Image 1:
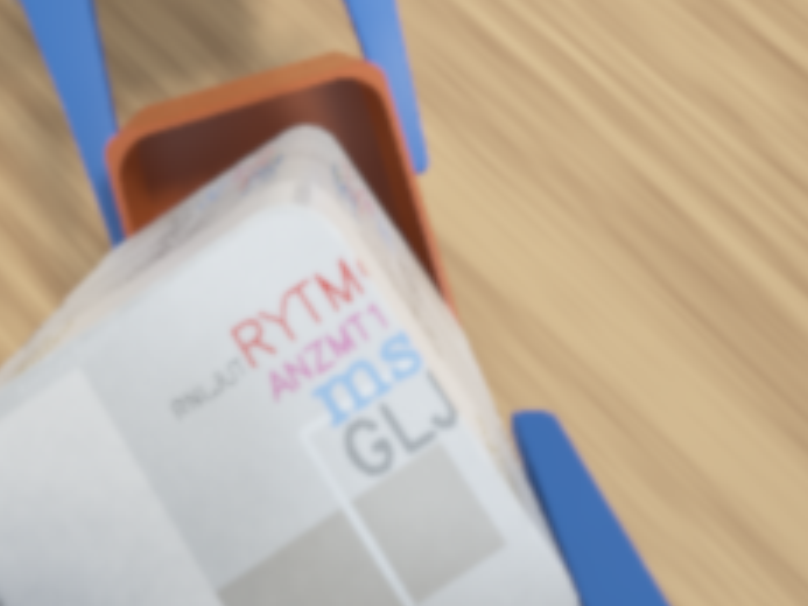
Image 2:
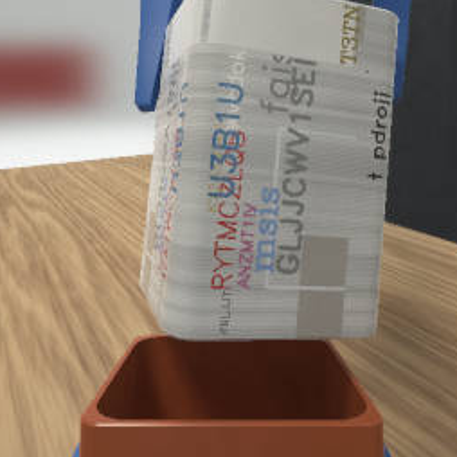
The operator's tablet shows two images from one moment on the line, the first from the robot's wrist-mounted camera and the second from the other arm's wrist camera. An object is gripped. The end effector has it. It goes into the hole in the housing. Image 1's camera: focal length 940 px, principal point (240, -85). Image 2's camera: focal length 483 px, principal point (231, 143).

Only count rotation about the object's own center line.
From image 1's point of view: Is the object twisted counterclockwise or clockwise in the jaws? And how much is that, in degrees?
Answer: counterclockwise, 31°
